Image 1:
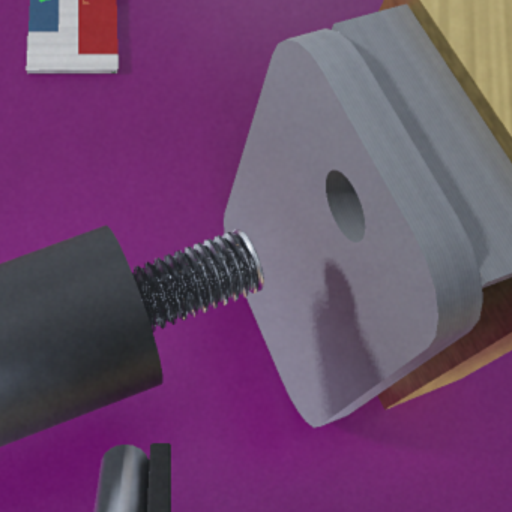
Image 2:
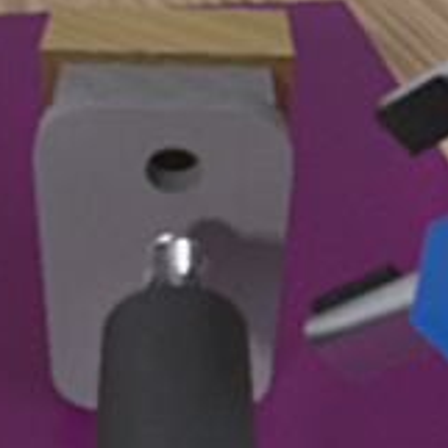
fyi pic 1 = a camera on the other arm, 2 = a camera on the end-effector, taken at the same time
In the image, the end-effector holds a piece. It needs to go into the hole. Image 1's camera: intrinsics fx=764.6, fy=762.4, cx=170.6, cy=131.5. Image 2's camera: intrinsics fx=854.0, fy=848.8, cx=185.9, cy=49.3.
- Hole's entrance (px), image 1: [344, 206]
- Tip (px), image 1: [250, 259]
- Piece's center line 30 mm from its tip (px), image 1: [55, 332]
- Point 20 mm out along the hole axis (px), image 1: [216, 249]
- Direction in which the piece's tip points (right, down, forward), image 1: [0.92, -0.30, 0.24]
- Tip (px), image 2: [174, 253]
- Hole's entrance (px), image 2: [173, 170]
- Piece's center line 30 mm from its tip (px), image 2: [175, 397]
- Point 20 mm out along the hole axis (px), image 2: [171, 245]
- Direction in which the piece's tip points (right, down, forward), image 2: [-0.02, -0.51, 0.86]
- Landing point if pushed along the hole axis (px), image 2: [176, 203]
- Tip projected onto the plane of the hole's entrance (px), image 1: [332, 230]

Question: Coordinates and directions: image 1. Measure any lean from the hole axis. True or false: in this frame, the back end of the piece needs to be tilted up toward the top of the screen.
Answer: True

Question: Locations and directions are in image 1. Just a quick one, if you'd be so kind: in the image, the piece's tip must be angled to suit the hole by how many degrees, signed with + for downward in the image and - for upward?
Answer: +2°

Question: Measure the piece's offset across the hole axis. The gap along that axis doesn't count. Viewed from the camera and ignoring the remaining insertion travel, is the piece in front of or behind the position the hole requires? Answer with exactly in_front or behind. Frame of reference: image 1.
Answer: behind

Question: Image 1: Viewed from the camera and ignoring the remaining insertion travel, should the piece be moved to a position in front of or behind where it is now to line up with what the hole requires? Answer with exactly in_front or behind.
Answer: in_front

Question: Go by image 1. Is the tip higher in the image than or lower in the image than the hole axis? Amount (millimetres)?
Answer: Lower, 2.9 mm

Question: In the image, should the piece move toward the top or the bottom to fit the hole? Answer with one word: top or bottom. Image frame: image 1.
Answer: top

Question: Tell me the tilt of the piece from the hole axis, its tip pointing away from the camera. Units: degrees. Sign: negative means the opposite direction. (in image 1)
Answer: 0

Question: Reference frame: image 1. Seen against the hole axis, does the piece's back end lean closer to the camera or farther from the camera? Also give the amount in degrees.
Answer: 0°

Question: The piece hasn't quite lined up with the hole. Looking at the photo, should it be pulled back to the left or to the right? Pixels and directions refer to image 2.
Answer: It should be pulled back to the left.

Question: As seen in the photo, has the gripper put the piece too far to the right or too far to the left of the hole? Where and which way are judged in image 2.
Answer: It has put it too far to the right.
